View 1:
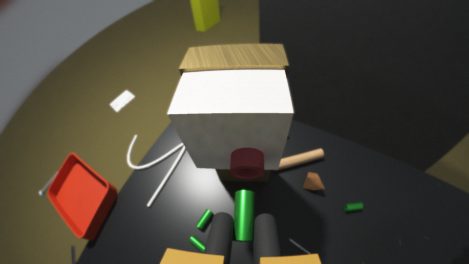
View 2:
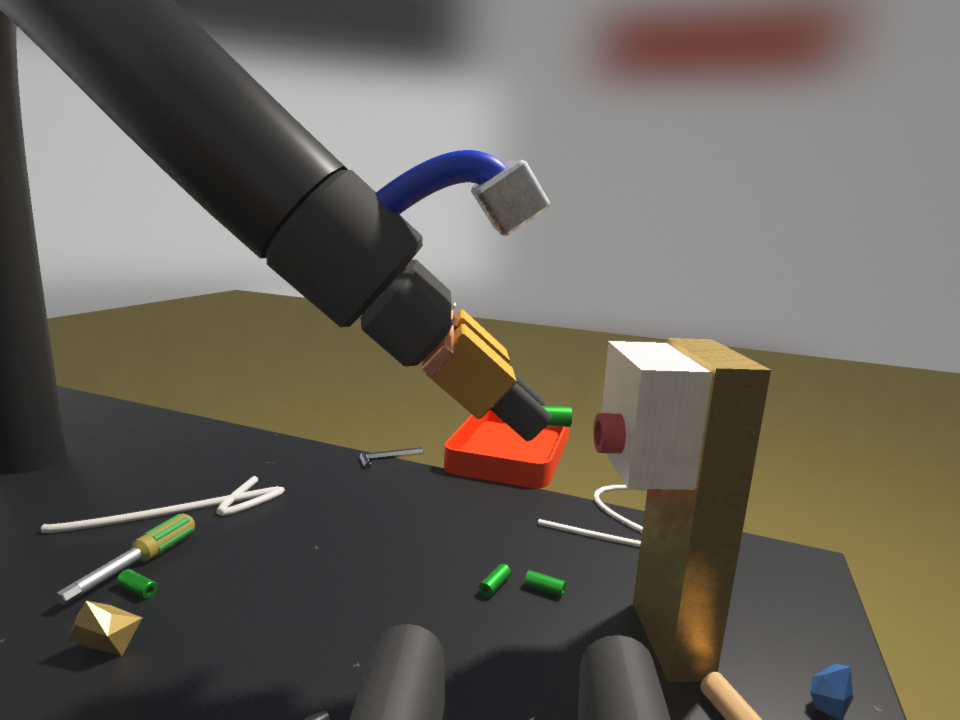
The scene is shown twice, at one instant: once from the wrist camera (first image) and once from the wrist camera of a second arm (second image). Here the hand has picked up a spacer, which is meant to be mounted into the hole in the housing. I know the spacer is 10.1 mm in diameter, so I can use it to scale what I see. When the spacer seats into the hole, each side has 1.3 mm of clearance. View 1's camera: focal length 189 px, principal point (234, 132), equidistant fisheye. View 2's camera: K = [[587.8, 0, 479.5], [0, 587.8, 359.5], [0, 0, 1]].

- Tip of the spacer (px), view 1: (245, 193)
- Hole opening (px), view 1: (247, 172)
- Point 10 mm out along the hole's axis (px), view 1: (246, 188)
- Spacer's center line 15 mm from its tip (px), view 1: (243, 221)
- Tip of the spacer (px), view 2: (570, 416)
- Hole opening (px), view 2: (598, 432)
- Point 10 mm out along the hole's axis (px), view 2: (578, 432)
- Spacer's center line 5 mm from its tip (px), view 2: (560, 416)
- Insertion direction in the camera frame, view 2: [1.00, 0.03, 0.06]
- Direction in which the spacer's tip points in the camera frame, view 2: [1.00, 0.03, 0.06]
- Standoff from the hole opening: 1.51 cm
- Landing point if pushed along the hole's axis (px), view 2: (599, 417)
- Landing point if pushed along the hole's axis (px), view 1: (246, 166)
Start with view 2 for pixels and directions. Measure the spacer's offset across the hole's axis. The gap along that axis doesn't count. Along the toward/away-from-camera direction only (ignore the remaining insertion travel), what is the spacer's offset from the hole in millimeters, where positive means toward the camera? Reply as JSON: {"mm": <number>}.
{"mm": 2.5}
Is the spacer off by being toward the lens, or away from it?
Toward the lens, 2.5 mm.
